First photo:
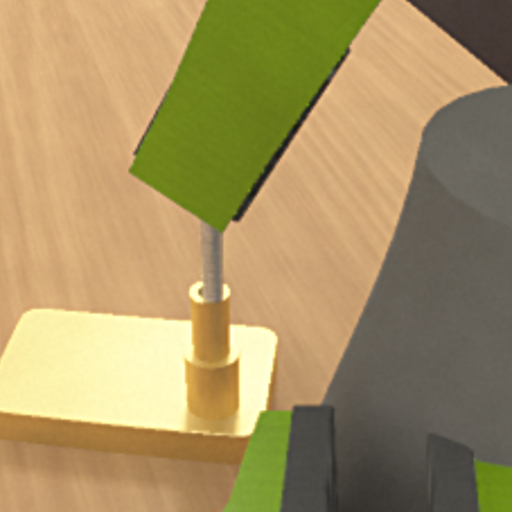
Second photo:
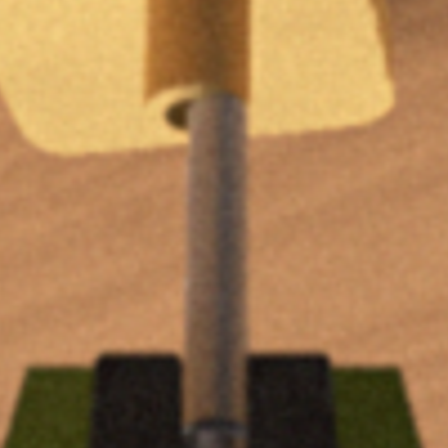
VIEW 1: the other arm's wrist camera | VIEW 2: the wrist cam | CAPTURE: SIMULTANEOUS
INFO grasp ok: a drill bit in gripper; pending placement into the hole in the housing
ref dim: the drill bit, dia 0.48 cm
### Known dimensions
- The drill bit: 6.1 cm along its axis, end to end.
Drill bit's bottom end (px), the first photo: (213, 297)
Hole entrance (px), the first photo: (209, 291)
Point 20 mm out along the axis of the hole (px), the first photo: (207, 213)
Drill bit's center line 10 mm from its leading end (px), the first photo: (212, 258)
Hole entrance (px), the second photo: (197, 115)
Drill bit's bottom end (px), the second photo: (218, 107)
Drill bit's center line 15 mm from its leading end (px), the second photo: (217, 279)
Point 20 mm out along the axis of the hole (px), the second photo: (195, 348)
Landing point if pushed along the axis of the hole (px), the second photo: (218, 105)
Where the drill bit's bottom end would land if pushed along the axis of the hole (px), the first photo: (213, 297)
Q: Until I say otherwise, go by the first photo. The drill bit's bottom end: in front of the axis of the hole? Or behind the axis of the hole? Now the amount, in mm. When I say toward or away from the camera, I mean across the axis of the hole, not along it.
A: 2.1 mm in front
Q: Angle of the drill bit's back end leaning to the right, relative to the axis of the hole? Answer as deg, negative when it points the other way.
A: 0
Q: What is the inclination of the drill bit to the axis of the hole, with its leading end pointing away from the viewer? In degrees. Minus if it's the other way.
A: 0
